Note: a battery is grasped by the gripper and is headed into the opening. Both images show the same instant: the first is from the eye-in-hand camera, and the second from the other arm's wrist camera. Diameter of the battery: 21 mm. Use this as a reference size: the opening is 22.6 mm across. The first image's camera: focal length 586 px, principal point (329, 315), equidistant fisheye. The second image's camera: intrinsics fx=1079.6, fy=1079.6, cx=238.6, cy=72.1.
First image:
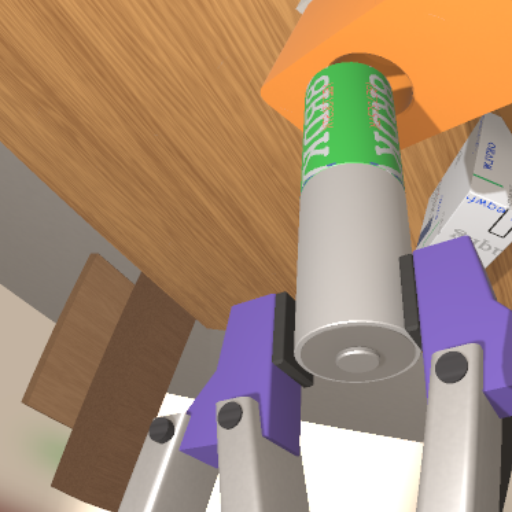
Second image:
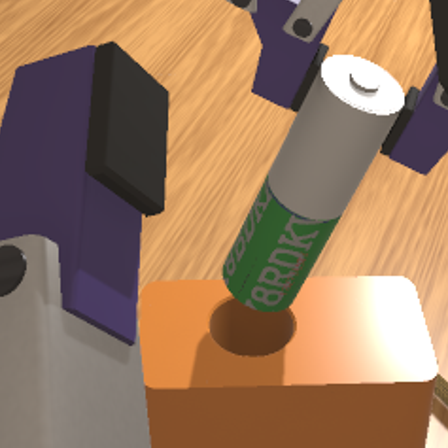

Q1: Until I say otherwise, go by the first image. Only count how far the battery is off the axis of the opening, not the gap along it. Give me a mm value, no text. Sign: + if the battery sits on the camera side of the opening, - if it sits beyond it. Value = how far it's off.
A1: 4.5

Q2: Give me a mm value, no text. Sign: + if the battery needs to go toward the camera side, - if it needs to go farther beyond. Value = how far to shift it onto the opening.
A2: -4.5

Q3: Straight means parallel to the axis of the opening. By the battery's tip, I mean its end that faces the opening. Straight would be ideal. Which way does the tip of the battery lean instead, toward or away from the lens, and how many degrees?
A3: Away from the lens, 12°

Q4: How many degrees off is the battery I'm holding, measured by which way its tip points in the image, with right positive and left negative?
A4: -14°

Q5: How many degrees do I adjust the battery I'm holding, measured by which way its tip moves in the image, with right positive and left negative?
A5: 14°

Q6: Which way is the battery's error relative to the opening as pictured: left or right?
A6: Left

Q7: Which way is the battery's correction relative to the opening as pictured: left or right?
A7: Right
